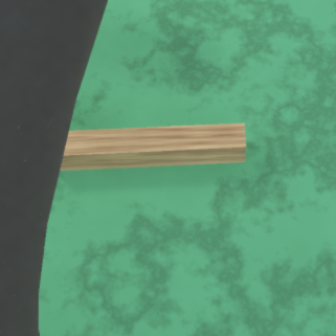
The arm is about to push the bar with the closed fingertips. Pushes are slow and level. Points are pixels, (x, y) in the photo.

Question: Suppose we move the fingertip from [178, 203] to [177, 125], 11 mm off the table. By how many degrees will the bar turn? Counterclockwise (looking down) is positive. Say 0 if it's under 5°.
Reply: 31
